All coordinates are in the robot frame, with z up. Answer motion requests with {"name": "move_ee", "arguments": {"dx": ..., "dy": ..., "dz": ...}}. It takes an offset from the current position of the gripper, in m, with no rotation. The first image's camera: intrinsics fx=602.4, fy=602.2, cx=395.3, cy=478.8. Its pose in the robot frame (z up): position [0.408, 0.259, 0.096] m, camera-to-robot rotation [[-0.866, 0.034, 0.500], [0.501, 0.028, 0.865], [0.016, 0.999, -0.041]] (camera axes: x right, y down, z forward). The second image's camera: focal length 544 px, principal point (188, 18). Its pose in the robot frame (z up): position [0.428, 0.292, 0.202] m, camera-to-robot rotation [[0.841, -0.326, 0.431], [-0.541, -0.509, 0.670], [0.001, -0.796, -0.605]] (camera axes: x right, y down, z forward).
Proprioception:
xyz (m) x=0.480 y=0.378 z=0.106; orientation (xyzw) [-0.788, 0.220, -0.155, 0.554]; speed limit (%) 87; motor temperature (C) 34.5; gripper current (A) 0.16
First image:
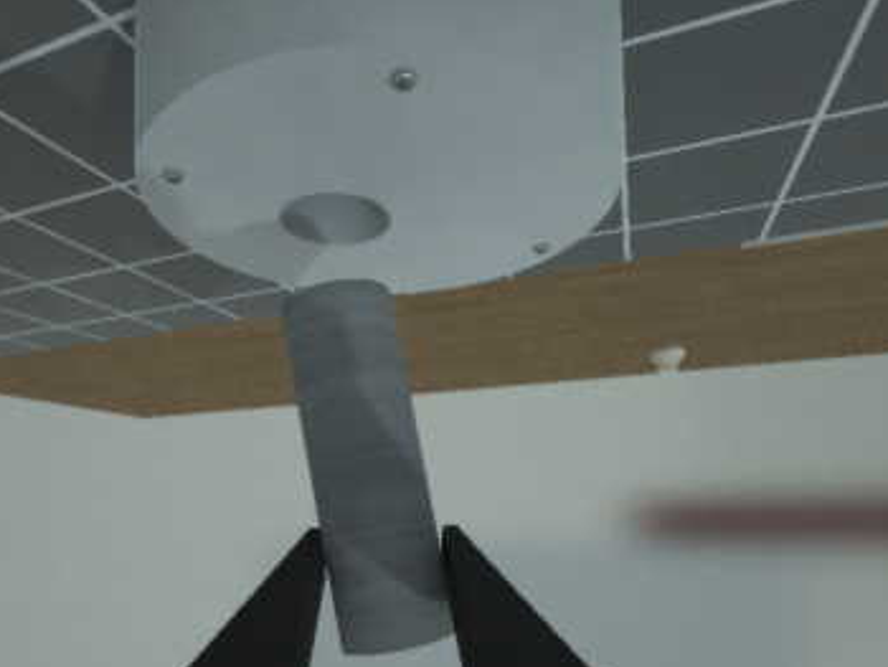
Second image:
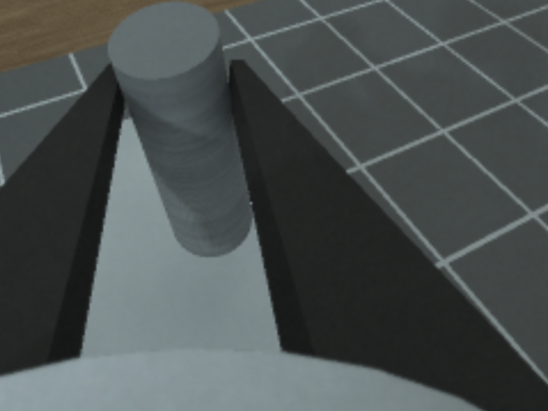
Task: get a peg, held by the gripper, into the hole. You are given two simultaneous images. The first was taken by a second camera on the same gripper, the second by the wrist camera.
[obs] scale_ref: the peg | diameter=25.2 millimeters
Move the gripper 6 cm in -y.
{"name": "move_ee", "arguments": {"dx": 0.000, "dy": -0.060, "dz": 0.000}}

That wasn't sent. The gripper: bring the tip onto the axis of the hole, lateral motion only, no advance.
{"name": "move_ee", "arguments": {"dx": 0.010, "dy": 0.014, "dz": 0.000}}
